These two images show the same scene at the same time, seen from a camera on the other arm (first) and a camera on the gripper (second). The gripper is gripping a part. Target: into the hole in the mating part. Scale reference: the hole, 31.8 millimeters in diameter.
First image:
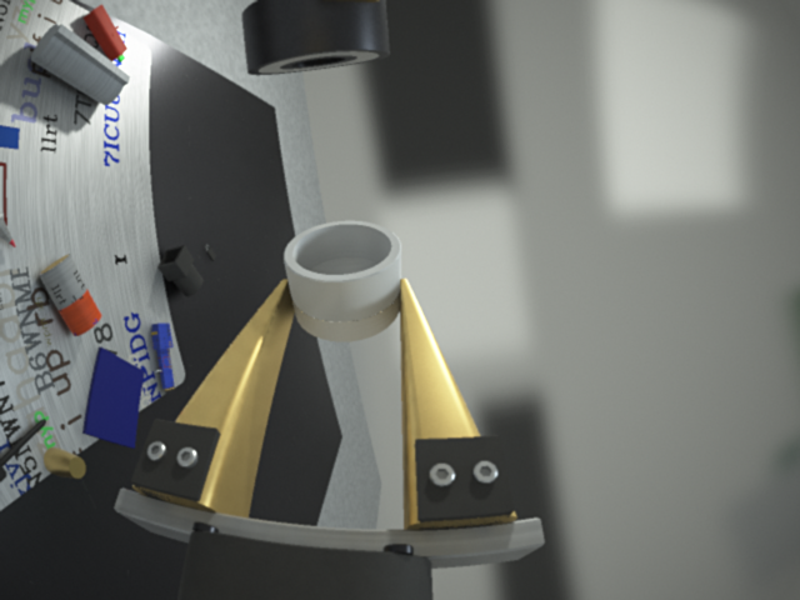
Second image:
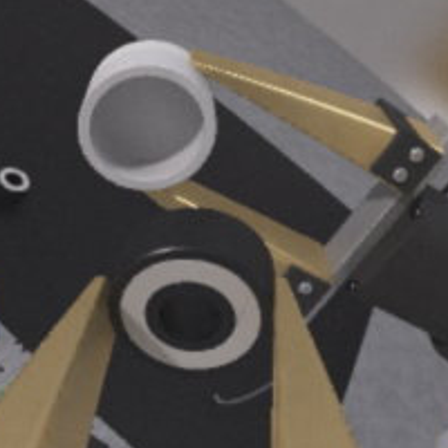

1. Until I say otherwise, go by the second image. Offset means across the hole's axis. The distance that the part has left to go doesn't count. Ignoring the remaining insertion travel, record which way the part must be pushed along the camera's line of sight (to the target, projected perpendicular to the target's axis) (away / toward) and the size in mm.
Toward, 7 mm
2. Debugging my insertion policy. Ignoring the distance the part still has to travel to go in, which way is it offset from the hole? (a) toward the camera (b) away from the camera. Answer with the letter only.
b
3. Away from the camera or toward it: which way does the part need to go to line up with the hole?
toward
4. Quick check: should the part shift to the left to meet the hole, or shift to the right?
It should shift to the left.
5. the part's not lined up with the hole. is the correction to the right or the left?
to the left
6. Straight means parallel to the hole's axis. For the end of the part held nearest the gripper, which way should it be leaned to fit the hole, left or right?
right
